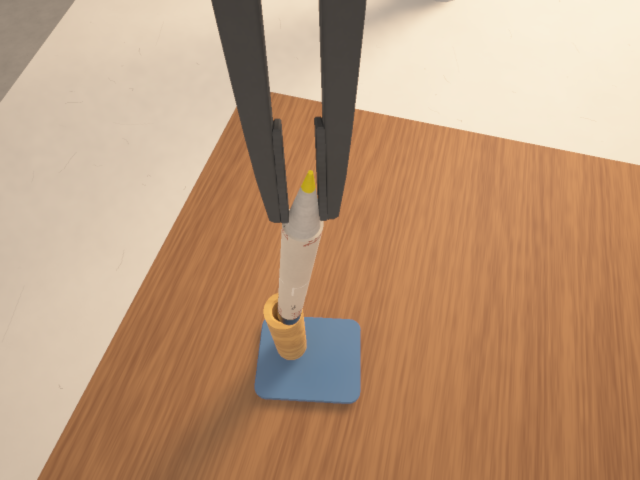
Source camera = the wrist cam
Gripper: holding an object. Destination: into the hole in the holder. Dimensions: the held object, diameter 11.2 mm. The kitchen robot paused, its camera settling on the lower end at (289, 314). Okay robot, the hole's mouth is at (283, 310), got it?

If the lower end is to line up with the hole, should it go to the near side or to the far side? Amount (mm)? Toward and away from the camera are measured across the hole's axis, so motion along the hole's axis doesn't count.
Far side, 6 mm
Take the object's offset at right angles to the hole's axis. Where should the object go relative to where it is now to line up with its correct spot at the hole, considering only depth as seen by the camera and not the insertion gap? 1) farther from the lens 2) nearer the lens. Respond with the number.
1
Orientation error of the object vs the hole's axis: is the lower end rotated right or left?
Left
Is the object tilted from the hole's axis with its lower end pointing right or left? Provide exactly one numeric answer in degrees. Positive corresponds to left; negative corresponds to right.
5
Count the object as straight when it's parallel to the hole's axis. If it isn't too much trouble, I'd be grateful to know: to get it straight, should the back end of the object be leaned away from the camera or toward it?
Away
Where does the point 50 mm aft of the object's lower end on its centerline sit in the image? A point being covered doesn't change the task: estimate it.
(294, 278)
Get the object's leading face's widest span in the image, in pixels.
19 px
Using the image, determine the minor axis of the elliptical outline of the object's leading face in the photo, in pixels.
19 px
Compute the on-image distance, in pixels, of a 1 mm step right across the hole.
2.0
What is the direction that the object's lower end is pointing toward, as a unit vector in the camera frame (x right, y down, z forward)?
[-0.11, 0.43, 0.90]
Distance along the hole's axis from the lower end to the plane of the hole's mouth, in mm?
8 mm
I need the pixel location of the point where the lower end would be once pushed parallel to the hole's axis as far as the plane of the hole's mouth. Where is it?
(290, 319)
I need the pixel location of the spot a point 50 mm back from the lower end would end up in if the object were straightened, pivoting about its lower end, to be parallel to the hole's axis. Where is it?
(280, 271)
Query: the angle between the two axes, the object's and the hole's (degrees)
7°
